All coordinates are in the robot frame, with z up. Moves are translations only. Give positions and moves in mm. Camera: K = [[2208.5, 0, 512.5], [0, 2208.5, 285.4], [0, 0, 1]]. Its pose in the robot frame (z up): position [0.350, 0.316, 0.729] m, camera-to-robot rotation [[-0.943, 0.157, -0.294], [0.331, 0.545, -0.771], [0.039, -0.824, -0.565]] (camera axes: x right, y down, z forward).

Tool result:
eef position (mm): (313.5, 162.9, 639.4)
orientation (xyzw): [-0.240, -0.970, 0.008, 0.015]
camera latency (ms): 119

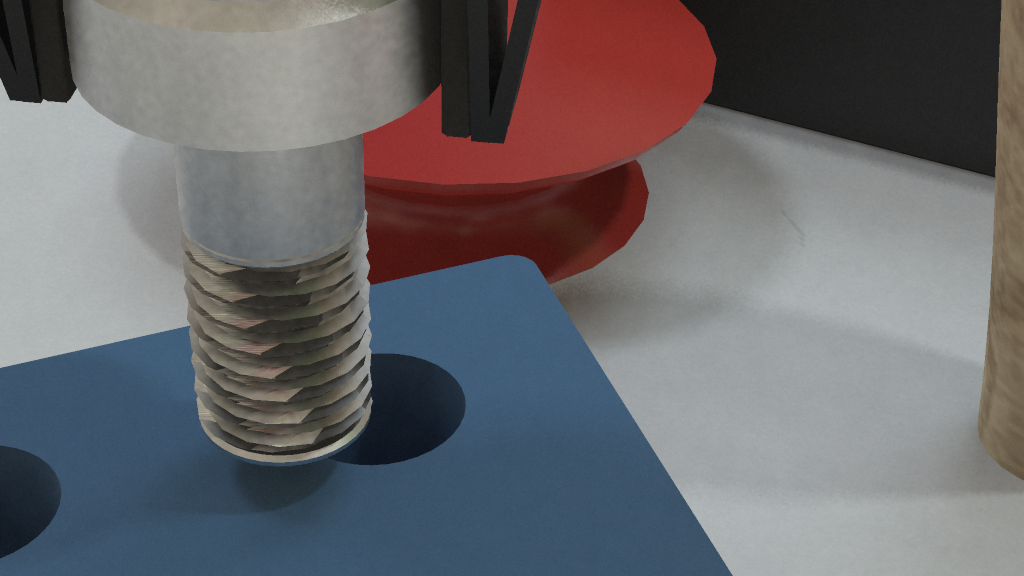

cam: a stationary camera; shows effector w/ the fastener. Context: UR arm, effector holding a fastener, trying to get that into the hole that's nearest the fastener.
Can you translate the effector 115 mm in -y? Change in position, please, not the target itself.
(0.0, -115.0, 0.0)
